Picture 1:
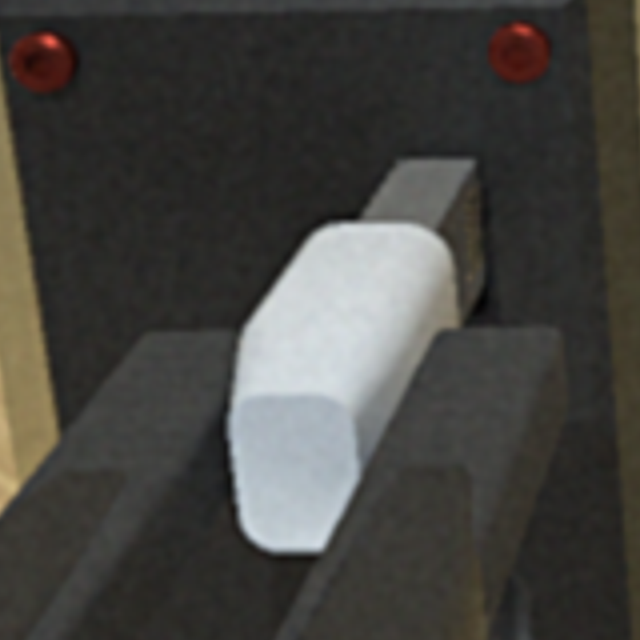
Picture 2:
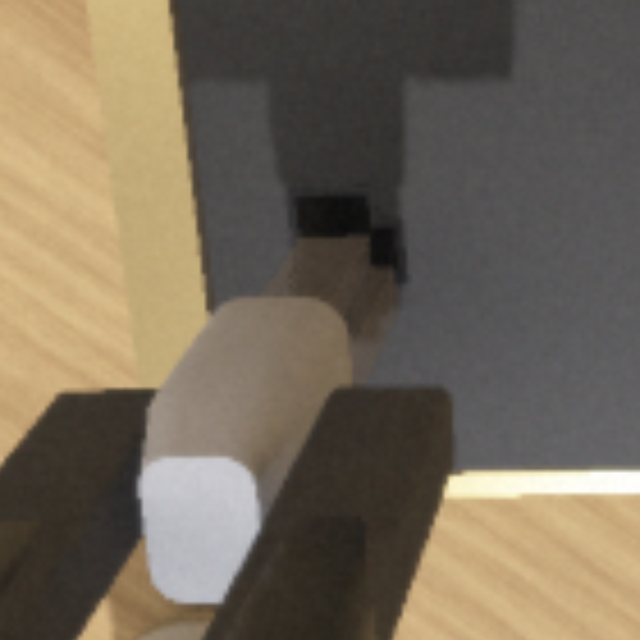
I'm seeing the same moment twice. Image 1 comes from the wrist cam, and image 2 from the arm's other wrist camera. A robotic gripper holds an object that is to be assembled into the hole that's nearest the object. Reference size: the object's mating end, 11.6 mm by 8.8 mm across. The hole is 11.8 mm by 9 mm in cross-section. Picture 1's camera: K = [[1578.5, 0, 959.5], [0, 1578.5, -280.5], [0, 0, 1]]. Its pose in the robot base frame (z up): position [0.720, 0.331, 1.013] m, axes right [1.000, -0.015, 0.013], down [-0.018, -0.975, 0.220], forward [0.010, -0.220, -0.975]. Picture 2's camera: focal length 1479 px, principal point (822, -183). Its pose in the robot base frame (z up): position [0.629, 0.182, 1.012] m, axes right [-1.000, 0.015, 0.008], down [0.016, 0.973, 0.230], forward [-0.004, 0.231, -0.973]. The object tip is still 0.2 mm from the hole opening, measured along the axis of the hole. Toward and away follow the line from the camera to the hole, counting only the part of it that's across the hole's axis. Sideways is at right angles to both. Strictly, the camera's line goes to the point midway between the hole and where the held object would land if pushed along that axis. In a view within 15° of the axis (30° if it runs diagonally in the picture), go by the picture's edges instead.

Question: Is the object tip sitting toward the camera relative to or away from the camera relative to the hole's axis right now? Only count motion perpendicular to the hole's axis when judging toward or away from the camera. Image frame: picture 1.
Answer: Toward

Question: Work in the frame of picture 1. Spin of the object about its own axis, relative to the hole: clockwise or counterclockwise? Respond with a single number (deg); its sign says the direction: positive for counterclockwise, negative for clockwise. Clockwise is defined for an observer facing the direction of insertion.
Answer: 0

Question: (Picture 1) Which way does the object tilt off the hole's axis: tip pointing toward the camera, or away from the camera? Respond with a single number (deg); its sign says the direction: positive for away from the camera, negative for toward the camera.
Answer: 0

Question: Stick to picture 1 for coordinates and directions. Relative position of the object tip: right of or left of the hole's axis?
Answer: Left

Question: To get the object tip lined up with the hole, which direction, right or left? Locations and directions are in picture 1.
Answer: Right
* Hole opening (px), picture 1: (447, 257)
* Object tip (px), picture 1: (443, 218)
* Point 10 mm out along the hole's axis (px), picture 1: (410, 324)
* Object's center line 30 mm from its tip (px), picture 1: (311, 447)
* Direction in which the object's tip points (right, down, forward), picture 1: [-0.01, -0.23, 0.97]
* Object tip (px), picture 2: (339, 291)
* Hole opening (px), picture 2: (337, 252)
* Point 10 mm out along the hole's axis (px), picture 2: (301, 311)
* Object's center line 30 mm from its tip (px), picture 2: (216, 506)
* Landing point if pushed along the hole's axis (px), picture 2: (340, 290)
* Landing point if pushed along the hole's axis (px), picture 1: (444, 217)
